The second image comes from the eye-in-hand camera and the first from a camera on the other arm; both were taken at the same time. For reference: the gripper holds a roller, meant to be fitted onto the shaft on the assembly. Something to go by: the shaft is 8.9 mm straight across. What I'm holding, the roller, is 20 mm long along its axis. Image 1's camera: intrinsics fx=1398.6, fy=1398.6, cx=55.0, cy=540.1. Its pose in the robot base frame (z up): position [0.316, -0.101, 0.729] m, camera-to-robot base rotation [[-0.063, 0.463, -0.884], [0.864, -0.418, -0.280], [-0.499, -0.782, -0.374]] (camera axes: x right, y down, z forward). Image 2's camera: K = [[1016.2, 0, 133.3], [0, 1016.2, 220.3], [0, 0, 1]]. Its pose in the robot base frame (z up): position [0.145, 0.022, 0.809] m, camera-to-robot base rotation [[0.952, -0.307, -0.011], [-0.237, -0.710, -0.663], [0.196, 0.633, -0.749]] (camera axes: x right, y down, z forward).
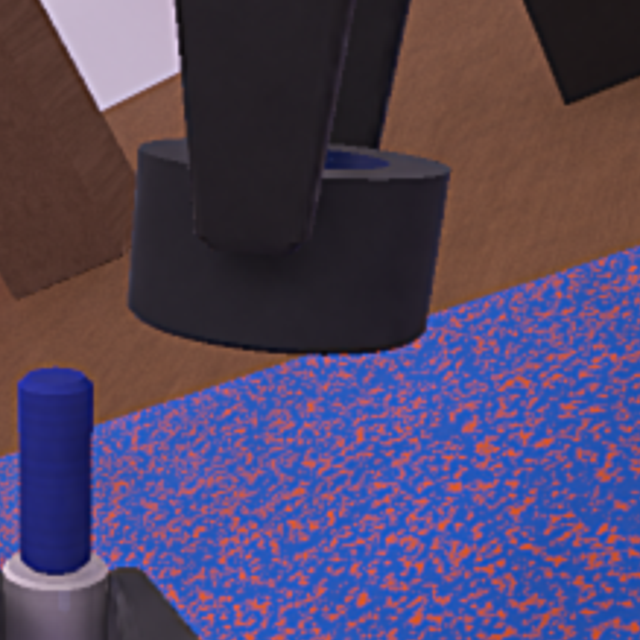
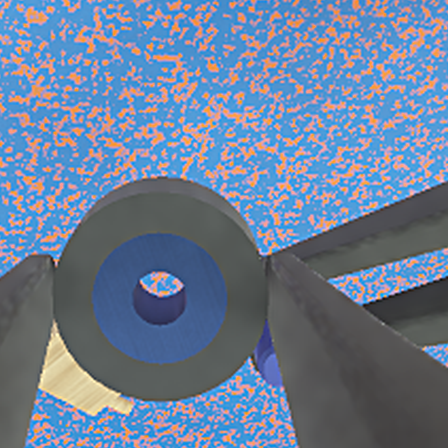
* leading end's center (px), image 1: [274, 319]
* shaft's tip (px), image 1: [55, 375]
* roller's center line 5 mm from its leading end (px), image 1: [278, 279]
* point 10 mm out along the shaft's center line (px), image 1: [55, 291]
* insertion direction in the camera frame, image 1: [0.00, 0.92, 0.39]
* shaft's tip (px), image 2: [281, 368]
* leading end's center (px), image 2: [163, 272]
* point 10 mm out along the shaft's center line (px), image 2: [287, 387]
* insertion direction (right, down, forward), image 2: [0.02, -0.22, 0.97]
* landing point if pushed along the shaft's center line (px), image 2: [162, 268]
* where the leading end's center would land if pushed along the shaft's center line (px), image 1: [272, 343]
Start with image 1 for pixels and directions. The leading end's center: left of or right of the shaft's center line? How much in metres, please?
right, 0.0263 m
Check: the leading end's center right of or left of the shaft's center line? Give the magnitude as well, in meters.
right, 0.0263 m
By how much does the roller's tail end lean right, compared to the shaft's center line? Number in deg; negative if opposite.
3
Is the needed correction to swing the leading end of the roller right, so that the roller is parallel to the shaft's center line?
yes
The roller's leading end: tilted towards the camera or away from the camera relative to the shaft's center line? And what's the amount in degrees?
towards, 1°
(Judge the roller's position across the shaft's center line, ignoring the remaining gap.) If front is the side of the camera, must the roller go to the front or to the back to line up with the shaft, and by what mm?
To the front, 16.8 mm.
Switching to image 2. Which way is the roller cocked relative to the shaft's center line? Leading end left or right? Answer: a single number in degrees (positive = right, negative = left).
1
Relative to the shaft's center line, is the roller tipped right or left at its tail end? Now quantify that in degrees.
left, 1°
